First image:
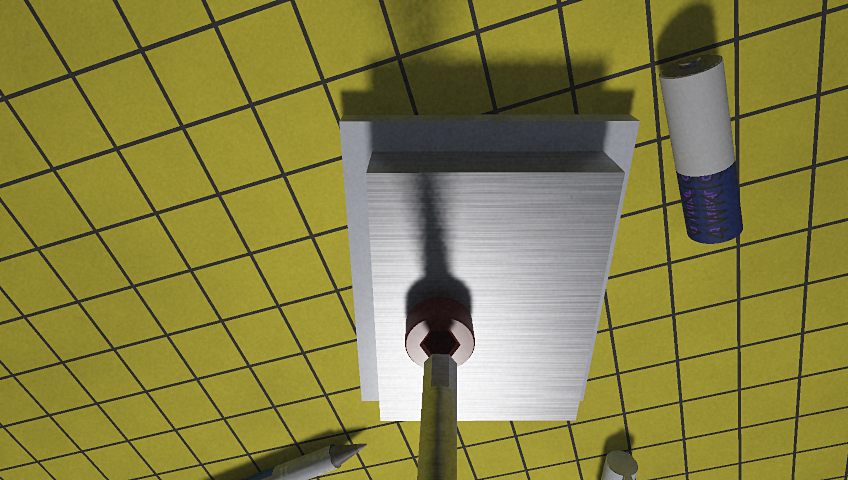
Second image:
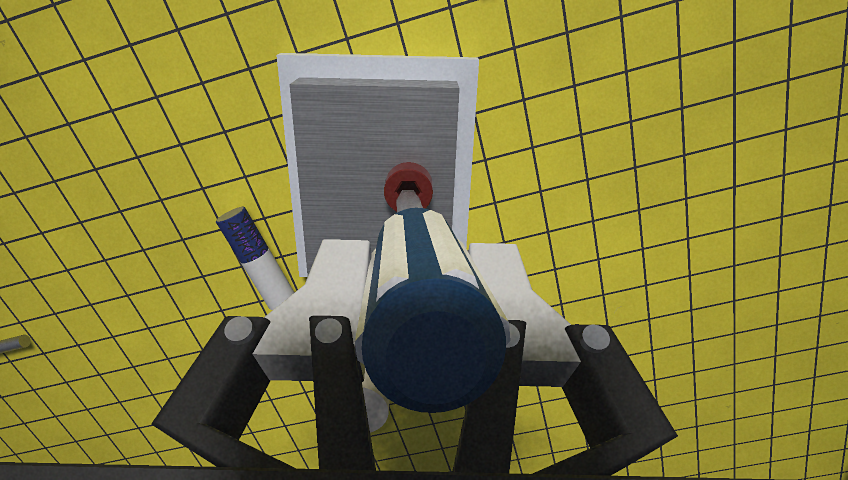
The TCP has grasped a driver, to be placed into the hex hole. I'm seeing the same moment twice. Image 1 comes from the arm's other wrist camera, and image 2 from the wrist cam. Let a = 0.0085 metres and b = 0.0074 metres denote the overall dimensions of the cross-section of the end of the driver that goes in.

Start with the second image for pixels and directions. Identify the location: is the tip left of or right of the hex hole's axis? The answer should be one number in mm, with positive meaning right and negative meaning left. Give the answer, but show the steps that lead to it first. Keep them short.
Tip at [407, 199], hex hole at [408, 192]
Gap along the axis ≈ 6.6 mm
Pushed straight in, it lands at [408, 193]
Its miss has a component of 0.2 px right
Scale that way ≈ 2.58 px/mm
Offset = 0.2 / 2.58 = 0.1 mm
So: 0.1
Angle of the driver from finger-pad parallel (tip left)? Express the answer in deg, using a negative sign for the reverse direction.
3
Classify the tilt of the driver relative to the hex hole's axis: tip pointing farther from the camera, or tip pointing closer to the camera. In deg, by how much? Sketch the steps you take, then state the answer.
If it were straight, the driver would be seen about 22° from end-on
It's seen about 8° from end-on
Its tail end leans 22 - 8 = 14° closer to the camera, so its tip points farther from the camera
So: 14° farther
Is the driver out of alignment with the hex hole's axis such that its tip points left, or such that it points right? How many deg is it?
2° left
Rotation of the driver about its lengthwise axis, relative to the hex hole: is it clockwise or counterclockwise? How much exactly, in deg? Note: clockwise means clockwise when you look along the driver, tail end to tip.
0°
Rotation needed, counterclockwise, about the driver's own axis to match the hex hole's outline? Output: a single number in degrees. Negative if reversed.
0
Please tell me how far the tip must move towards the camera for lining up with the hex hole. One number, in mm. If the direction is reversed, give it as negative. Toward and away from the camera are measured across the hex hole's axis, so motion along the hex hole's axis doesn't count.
0.1
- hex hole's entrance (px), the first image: [440, 344]
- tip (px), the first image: [440, 361]
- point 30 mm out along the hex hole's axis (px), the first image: [444, 434]
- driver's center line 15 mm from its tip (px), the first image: [438, 414]
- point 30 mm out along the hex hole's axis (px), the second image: [405, 225]
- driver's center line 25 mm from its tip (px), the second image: [409, 210]
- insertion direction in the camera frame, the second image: [0.01, -0.45, 0.89]
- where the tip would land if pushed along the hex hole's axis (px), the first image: [439, 344]
